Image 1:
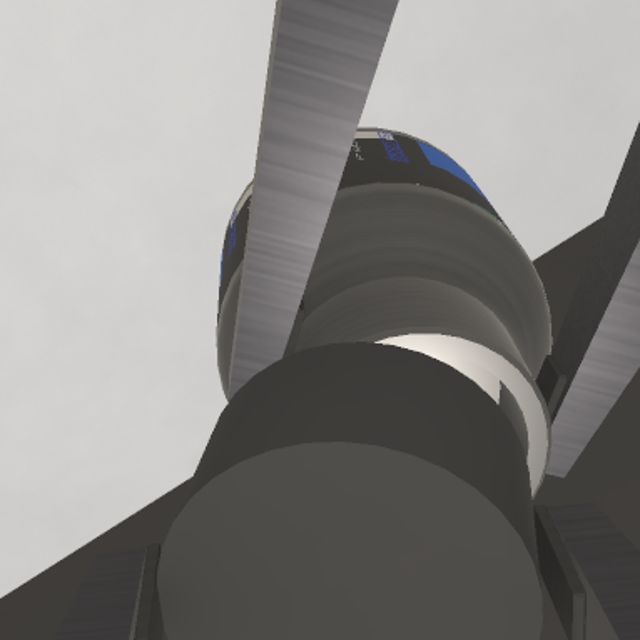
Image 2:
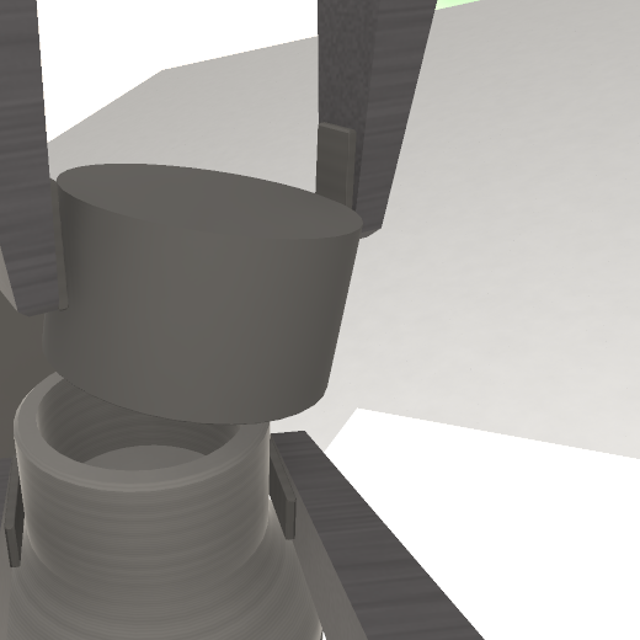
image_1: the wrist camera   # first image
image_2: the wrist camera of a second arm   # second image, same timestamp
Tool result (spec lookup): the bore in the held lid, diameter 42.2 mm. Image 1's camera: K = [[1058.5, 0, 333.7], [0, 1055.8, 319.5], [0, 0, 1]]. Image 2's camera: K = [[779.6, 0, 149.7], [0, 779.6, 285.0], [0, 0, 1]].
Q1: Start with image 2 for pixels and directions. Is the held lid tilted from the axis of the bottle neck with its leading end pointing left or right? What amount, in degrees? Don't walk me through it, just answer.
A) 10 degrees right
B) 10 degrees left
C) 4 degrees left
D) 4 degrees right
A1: B
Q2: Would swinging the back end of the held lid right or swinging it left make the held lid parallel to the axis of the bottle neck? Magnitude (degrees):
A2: left, 10 degrees
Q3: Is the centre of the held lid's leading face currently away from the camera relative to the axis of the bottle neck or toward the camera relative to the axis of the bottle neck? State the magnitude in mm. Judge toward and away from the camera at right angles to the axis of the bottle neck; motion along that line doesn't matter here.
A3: away, 4 mm
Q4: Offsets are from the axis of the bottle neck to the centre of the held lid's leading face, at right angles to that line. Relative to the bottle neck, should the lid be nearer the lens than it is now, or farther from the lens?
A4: Nearer
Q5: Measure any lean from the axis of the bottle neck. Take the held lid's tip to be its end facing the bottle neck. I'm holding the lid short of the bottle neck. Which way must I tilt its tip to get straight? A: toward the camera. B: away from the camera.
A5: B
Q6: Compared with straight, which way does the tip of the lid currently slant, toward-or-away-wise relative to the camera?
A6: Toward the camera
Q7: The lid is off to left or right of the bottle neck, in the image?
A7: Right
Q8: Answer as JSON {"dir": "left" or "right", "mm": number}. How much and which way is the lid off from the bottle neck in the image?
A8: {"dir": "right", "mm": 7}
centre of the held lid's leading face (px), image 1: [365, 488]
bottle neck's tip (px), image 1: [416, 455]
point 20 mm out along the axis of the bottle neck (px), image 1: [438, 534]
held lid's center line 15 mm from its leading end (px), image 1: [355, 552]
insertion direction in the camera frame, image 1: [-0.08, -0.39, 0.92]
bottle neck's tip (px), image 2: [141, 406]
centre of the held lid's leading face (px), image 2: [184, 355]
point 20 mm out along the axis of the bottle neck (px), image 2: [134, 291]
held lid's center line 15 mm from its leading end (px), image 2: [198, 266]
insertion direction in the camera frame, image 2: [0.05, 0.92, 0.39]
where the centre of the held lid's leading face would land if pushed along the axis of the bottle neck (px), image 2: [185, 392]
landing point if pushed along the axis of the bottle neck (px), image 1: [360, 462]
